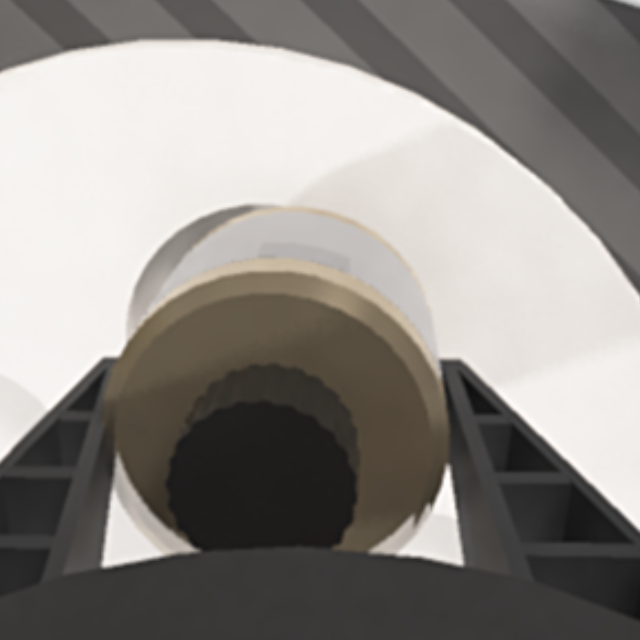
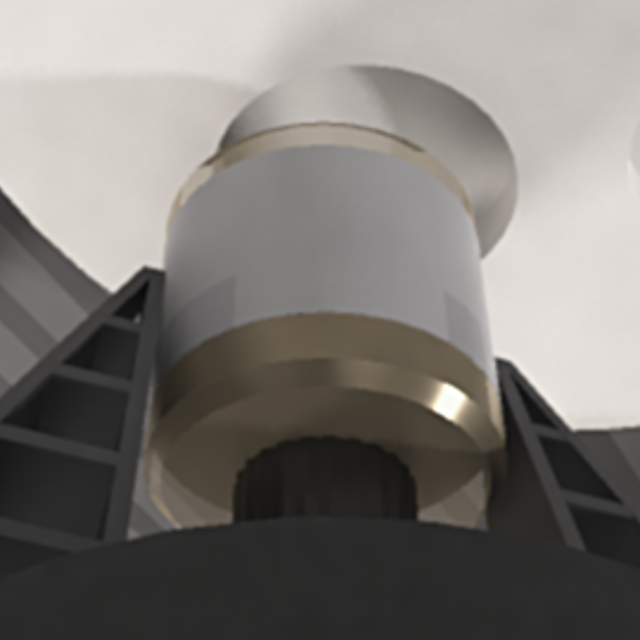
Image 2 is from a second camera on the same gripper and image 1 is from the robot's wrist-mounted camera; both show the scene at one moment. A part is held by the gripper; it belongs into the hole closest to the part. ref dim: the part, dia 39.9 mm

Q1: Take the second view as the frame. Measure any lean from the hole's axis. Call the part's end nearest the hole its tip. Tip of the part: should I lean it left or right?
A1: Right.
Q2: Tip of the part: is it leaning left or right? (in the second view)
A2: Left.
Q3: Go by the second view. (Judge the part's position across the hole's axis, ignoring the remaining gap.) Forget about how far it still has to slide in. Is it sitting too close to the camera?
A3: No
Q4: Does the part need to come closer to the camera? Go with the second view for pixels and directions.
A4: Yes.
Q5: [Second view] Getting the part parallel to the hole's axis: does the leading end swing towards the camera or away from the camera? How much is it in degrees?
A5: 2° away
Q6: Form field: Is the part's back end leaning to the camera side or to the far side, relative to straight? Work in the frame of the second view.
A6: The back end leans 2° to the far side.
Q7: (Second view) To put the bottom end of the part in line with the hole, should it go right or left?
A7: Right
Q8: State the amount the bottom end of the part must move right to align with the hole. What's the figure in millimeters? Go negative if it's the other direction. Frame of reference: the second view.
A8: +5.2
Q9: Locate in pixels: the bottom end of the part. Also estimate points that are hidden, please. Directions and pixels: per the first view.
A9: [293, 340]
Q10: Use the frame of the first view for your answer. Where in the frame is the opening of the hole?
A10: [260, 337]
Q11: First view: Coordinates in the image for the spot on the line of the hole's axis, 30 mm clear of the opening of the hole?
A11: [258, 408]
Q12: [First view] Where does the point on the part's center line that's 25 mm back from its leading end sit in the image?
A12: [280, 399]
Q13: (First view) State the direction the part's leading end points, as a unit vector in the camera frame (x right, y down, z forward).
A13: [0.14, -0.29, 0.95]
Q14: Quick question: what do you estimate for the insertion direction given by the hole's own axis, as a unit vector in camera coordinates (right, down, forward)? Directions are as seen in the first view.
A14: [0.05, -0.30, 0.95]
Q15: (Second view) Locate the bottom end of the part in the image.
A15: [319, 231]
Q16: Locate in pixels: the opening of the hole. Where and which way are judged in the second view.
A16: [362, 191]
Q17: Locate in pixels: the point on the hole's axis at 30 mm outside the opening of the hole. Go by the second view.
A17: [351, 357]
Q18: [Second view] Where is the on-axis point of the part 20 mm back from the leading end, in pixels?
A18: [321, 347]
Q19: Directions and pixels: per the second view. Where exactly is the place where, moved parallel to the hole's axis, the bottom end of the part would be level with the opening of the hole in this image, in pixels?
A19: [323, 192]
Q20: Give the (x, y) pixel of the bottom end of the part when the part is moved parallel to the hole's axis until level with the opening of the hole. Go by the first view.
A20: [292, 324]
